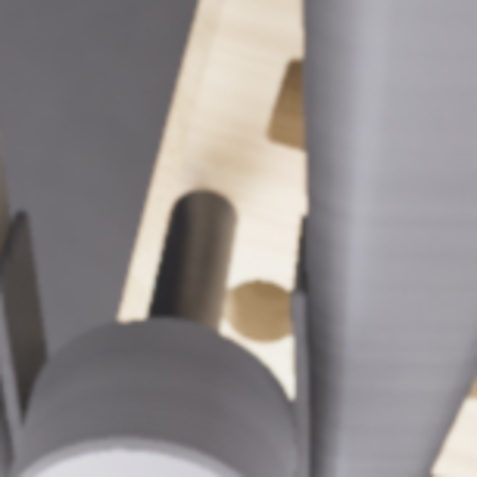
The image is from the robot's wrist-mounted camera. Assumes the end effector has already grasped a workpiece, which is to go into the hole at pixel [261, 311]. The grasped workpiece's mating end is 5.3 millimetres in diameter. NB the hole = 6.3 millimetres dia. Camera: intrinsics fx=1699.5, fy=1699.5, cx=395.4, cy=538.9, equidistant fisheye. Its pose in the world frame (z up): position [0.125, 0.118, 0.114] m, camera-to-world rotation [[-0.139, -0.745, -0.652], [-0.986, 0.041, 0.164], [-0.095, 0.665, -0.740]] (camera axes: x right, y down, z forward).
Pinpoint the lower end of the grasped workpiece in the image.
(203, 218)
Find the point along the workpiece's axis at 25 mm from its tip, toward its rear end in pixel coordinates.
(160, 440)
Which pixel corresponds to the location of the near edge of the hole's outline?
(272, 280)
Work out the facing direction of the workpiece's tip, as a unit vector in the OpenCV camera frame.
[0.02, -0.69, 0.72]
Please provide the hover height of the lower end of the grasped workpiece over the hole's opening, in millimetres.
2.3 mm
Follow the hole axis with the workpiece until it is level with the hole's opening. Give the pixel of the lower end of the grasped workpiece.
(209, 203)
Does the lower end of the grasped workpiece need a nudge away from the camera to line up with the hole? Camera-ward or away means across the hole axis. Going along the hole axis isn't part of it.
Yes
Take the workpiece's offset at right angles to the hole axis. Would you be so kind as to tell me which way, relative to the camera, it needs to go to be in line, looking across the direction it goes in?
Away from the camera
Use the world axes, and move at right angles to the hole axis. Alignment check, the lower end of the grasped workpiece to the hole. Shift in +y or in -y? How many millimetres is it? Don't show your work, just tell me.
-y, 2.1 mm
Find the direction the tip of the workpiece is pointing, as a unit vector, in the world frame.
[0.05, 0.07, -1.00]
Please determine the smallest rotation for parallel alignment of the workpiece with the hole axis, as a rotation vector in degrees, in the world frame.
[-4, 3, 0]
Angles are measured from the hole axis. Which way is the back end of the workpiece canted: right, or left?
It's canted right.
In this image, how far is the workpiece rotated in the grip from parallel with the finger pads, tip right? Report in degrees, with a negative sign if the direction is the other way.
0.0
